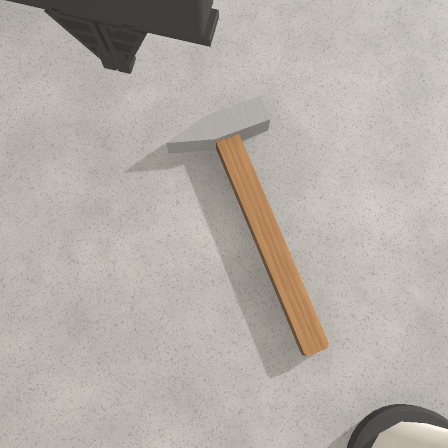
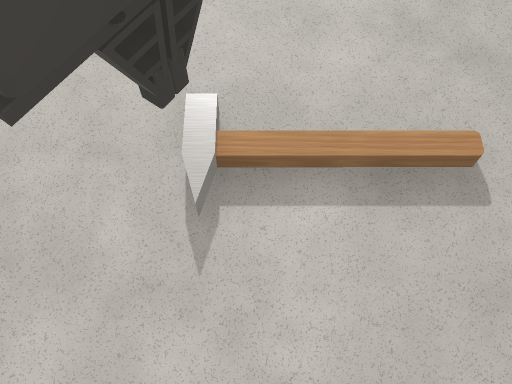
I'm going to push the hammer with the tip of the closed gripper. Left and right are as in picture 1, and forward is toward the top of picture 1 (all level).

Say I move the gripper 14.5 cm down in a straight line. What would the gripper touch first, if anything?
Nothing
